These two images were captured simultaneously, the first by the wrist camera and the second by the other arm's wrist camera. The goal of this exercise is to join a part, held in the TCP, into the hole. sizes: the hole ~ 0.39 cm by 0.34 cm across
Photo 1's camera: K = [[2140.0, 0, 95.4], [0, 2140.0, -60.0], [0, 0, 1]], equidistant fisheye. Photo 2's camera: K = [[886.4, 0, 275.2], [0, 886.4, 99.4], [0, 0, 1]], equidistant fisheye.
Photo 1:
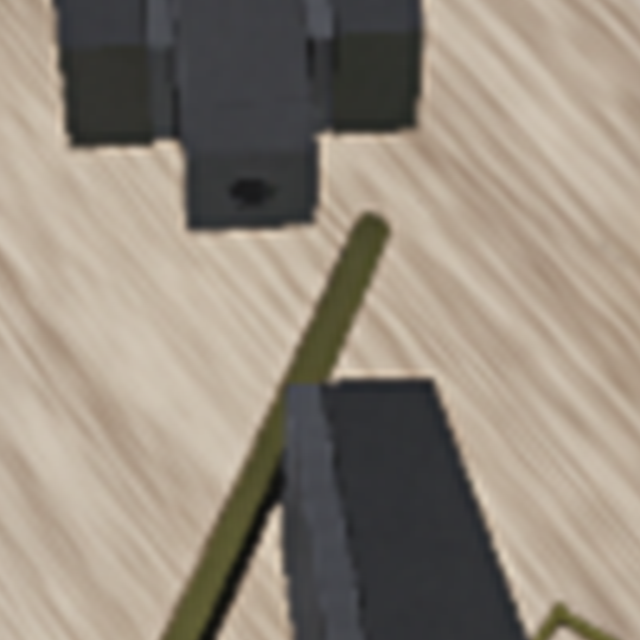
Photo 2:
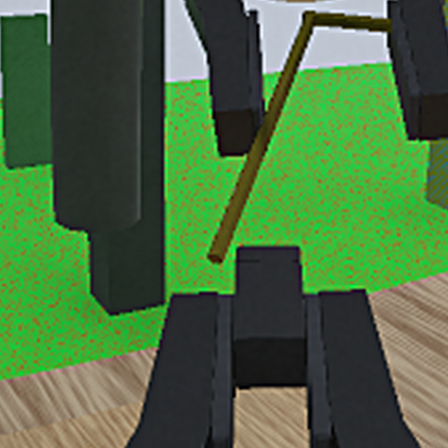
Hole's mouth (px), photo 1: [251, 193]
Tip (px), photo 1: [372, 227]
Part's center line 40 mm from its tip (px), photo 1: [237, 532]
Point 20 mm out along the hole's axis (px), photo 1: [267, 408]
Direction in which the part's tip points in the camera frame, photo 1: [0.31, -0.35, 0.88]
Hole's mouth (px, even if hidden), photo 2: [268, 269]
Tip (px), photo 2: [214, 260]
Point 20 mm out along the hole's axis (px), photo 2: [267, 207]
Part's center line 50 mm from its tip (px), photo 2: [294, 59]
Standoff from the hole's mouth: 3.6 mm
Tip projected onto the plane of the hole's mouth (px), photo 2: [213, 272]
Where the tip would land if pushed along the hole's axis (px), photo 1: [368, 191]
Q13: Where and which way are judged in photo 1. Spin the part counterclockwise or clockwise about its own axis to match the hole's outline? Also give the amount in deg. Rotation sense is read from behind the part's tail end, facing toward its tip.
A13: Hard to tell from this view: probably between 13 degrees clockwise and 27 degrees counterclockwise. A closer look or another angle would help.
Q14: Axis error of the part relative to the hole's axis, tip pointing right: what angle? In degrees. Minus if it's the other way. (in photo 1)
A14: 16
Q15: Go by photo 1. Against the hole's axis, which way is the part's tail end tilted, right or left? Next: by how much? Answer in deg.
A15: Left, 16 degrees
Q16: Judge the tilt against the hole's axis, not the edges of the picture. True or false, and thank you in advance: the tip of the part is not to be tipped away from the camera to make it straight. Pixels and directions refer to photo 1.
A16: True
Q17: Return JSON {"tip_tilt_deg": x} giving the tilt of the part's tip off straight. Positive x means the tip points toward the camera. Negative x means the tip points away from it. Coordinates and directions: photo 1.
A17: {"tip_tilt_deg": -24}
